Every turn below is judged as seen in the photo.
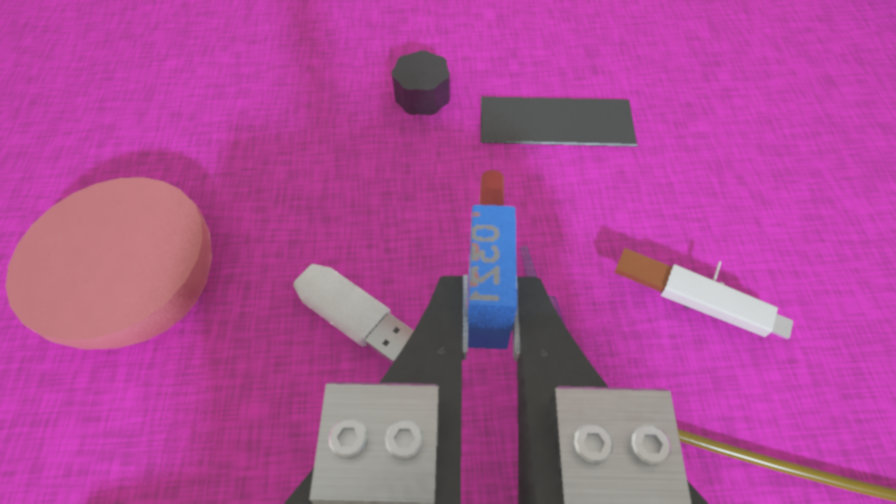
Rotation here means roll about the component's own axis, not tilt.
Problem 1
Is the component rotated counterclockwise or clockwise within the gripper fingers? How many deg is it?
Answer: 0°
